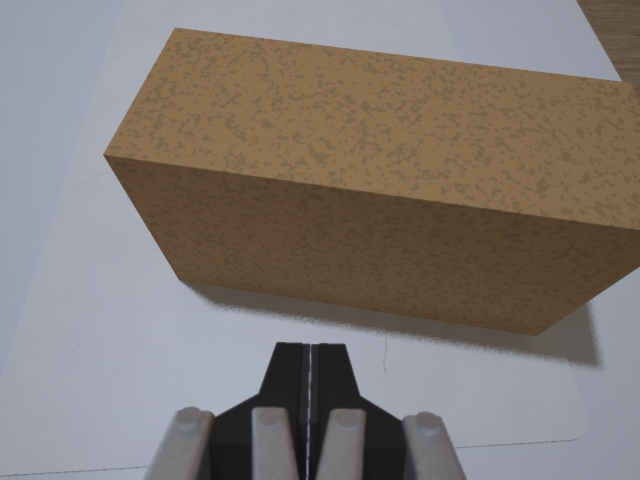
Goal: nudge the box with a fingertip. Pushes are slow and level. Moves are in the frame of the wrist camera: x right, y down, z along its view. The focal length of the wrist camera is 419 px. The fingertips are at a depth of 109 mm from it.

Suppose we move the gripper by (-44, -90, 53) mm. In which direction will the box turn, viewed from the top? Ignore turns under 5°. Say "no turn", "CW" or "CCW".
CW

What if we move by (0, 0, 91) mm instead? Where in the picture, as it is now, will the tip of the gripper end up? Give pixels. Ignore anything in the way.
(314, 312)

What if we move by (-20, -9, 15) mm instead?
(245, 326)

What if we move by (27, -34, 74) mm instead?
(375, 241)

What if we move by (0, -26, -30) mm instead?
(306, 285)

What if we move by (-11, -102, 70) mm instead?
(288, 82)

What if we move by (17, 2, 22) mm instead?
(364, 357)
